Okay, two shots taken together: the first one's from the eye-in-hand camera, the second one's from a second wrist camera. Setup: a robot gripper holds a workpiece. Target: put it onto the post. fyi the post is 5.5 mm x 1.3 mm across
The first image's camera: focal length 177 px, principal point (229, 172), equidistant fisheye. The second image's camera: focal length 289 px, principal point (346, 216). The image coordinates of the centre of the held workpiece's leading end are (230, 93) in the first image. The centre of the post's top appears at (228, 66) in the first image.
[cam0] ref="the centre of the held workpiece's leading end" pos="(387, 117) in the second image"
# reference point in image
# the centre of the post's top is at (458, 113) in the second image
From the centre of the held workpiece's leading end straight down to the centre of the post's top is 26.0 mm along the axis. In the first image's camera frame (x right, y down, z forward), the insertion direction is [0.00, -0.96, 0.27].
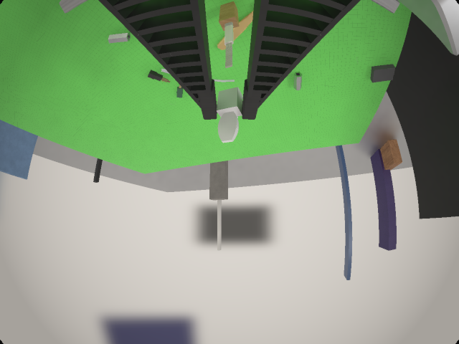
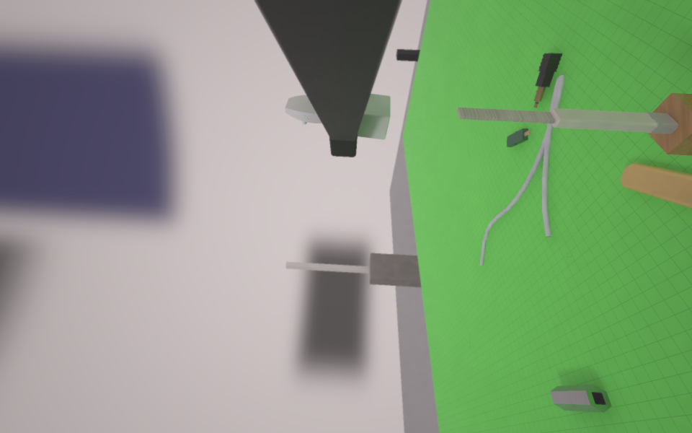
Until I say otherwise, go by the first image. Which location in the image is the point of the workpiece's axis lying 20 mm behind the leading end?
(229, 115)

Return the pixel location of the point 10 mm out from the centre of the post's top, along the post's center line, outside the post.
(228, 75)

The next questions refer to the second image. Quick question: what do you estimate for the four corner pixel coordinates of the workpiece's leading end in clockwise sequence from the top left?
(390, 95), (390, 117), (384, 140), (385, 118)

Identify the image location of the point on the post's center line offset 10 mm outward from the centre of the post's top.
(431, 111)

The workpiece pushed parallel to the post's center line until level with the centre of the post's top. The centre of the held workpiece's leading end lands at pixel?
(455, 121)

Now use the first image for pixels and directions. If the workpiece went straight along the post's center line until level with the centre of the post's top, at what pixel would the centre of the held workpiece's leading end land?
(230, 69)

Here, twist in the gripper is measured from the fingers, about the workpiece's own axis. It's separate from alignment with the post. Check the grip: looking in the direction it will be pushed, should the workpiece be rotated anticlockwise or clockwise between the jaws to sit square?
It should be rotated clockwise between the jaws.

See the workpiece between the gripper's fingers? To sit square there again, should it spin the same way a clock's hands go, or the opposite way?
It should spin the same way as a clock's hands, by 22°.

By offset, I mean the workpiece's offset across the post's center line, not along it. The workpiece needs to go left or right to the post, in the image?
Left

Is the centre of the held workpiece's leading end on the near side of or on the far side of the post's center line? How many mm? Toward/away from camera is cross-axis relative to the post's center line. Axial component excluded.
3.2 mm to the far side

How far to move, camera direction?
3.2 mm toward the camera.

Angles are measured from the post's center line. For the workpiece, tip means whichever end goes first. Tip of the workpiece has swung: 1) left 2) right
2

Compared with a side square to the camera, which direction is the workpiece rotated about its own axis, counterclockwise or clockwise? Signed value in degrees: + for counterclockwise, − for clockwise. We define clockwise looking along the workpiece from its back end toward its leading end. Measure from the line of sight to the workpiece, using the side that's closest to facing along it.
24

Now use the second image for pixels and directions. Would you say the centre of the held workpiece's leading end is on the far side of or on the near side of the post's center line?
Far side
